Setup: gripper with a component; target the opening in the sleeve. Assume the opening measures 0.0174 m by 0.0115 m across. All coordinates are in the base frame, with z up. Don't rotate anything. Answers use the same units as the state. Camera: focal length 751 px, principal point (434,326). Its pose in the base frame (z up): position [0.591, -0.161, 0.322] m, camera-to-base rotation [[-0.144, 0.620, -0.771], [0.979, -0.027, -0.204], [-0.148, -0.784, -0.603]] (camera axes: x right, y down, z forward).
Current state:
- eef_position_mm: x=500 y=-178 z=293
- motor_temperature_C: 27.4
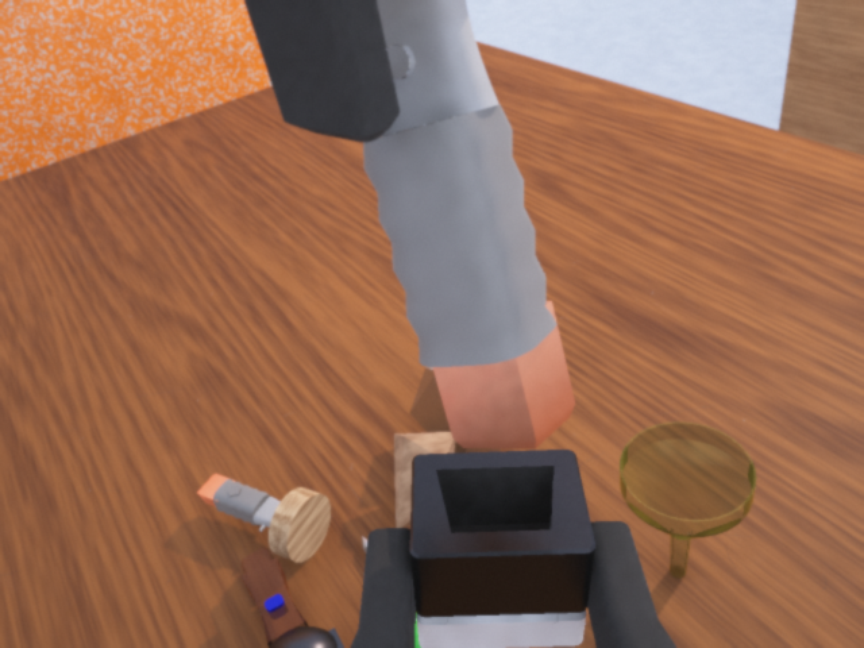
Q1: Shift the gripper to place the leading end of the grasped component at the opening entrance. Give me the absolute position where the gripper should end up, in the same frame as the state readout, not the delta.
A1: x=501 y=-181 z=281
